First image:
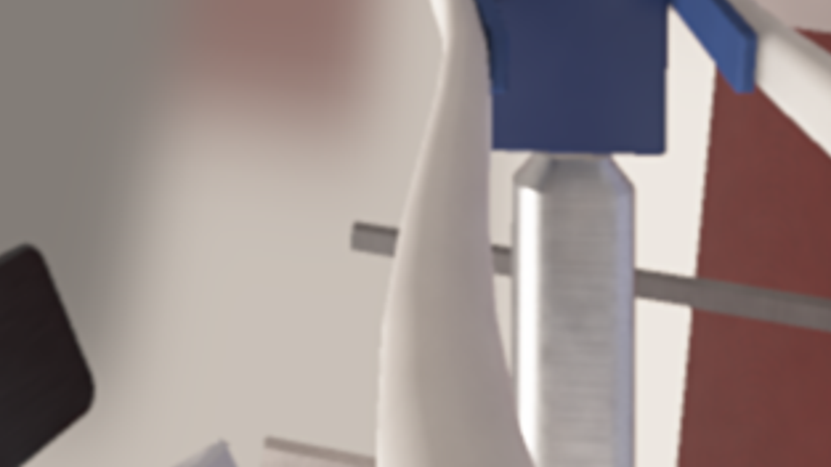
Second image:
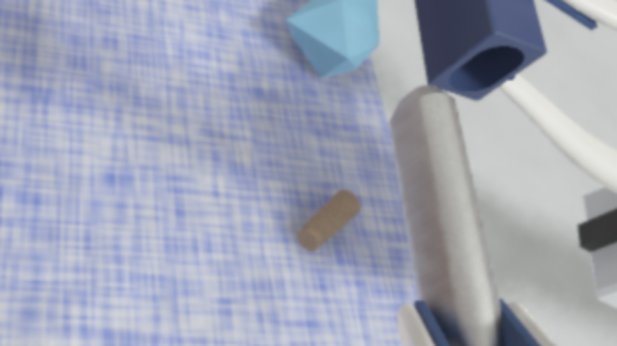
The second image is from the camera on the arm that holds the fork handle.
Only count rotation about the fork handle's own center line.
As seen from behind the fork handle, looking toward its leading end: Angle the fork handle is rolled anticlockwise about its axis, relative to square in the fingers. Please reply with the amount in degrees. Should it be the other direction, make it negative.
-29
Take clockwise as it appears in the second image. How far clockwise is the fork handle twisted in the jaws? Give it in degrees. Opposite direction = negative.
29
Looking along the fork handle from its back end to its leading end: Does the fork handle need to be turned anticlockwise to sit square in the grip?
Yes
